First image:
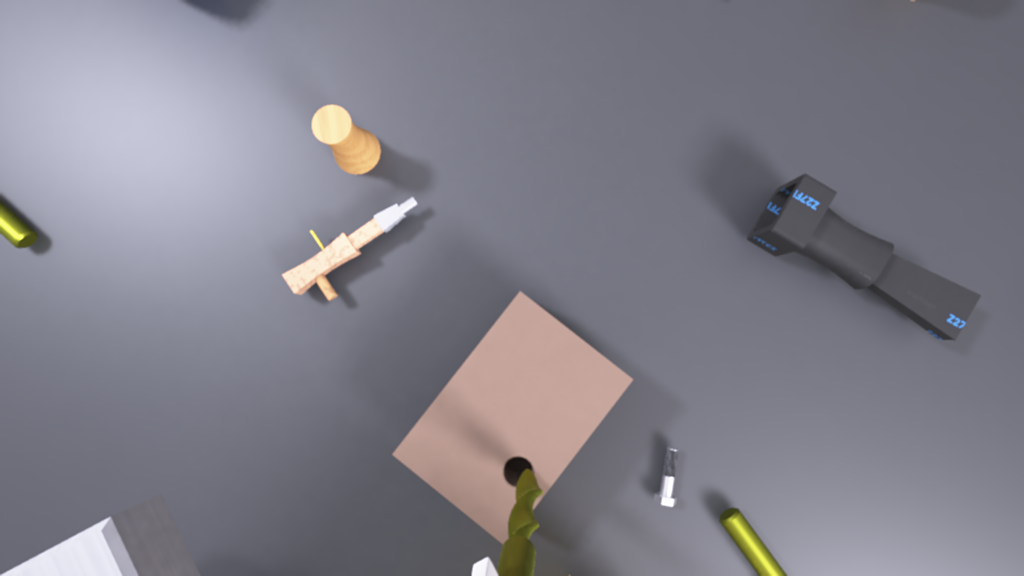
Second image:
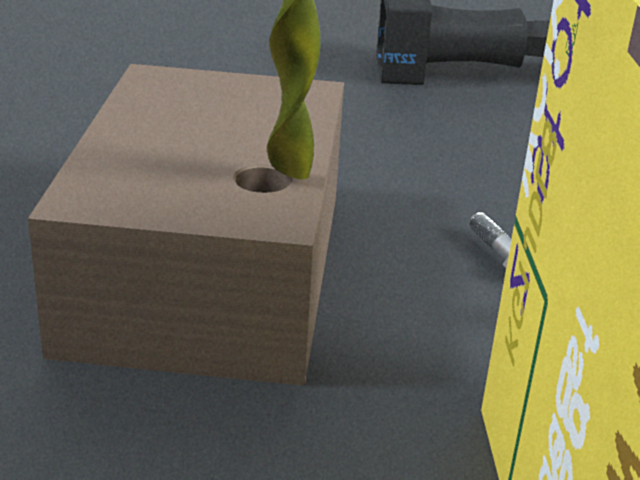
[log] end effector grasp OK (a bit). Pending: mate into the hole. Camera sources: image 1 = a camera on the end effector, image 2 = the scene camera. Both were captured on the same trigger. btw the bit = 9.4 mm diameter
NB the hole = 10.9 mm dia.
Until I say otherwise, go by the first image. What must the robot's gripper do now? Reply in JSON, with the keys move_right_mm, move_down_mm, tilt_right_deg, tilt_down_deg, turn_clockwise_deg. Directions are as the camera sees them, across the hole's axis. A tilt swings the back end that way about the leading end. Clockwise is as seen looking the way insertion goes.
{"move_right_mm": -4.5, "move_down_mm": -2.6, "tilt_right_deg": 5, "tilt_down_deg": -8, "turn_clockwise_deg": 0}
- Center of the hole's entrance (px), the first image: (518, 472)
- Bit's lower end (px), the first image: (531, 481)
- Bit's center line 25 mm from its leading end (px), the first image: (525, 513)
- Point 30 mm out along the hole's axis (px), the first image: (517, 496)
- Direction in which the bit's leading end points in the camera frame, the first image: [0.10, -0.07, 0.99]
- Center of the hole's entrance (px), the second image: (262, 178)
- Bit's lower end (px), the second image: (289, 169)
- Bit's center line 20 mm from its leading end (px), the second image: (293, 82)
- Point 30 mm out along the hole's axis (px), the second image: (266, 34)
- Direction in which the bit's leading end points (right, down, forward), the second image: [-0.05, 0.76, 0.65]
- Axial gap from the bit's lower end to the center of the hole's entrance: 2.2 mm
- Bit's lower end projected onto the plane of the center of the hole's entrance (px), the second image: (289, 178)
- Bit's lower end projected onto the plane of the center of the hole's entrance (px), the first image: (530, 479)
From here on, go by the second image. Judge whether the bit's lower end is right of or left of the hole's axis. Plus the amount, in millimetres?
5.2 mm right
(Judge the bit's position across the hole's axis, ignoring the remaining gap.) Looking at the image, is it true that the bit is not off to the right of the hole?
No
